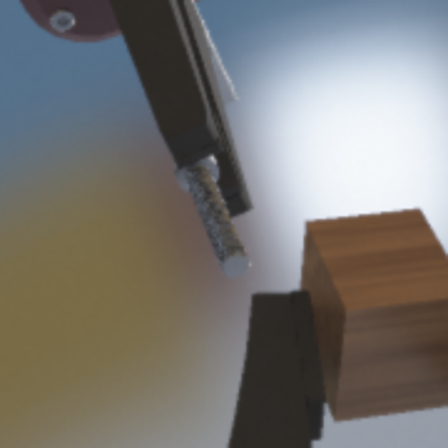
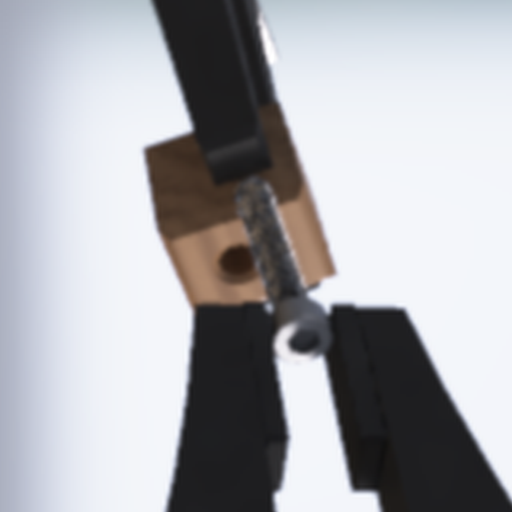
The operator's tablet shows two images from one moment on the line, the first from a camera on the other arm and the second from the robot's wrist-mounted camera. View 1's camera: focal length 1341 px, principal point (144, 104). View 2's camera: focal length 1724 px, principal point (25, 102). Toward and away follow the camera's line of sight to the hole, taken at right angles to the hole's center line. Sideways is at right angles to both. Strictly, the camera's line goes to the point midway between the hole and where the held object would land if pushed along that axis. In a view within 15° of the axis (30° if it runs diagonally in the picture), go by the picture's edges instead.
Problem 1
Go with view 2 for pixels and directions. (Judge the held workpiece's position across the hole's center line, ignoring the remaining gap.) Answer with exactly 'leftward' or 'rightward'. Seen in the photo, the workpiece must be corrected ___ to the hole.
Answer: leftward
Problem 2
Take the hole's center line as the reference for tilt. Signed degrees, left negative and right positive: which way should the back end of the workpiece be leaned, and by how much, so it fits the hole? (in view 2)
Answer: -3°
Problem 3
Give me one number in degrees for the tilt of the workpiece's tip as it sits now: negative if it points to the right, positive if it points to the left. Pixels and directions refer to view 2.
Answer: +3°
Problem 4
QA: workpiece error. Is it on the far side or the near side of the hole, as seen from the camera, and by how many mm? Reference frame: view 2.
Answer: Near side, 14.5 mm
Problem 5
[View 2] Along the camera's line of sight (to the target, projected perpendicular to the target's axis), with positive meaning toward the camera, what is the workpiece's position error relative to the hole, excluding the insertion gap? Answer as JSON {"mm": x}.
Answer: {"mm": 14.5}
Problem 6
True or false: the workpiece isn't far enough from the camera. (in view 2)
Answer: True
